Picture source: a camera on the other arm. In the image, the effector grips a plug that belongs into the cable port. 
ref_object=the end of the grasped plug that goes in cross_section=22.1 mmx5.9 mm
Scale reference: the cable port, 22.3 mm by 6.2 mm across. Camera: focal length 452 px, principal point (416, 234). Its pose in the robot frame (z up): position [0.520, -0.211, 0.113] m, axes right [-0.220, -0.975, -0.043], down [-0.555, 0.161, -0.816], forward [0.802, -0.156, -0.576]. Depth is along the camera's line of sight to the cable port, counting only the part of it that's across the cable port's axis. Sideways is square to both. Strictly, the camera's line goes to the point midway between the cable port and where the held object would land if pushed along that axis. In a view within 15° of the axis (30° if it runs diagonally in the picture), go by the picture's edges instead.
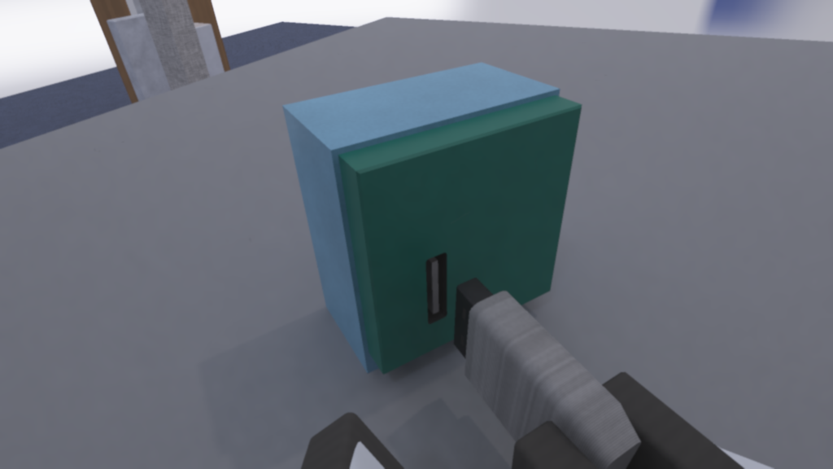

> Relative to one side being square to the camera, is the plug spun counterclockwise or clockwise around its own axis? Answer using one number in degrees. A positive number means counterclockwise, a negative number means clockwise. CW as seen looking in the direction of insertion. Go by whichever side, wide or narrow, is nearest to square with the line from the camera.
-28
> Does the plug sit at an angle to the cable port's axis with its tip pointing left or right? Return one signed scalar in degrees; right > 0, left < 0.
3
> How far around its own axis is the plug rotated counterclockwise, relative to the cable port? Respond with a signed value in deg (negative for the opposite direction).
1
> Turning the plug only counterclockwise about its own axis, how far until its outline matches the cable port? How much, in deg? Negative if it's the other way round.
-1
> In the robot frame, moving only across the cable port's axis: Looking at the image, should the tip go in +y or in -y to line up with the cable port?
+y
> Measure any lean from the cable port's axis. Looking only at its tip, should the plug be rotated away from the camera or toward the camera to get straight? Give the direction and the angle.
Away from the camera, 3°
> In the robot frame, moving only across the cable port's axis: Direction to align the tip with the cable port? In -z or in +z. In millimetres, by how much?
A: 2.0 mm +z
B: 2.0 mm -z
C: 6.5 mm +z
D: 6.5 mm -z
A
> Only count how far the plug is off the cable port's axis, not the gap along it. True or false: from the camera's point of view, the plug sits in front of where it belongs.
False
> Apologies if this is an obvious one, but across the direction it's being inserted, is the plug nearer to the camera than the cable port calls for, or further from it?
further
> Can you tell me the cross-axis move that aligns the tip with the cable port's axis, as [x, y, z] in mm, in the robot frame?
[-0.7, 2.3, 2.0]
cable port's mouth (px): (437, 290)
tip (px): (464, 312)
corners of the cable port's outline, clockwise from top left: (425, 260), (446, 251), (447, 316), (428, 325)
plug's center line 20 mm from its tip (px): (516, 372)
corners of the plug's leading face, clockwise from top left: (455, 285), (476, 275), (471, 335), (452, 344)
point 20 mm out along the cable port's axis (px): (485, 340)
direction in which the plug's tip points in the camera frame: [-0.50, -0.54, 0.68]
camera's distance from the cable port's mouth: 11.7 cm
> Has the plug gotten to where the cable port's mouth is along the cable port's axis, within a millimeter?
no
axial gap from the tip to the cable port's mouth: 8.7 mm
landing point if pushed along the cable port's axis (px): (444, 292)
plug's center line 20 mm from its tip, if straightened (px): (518, 367)
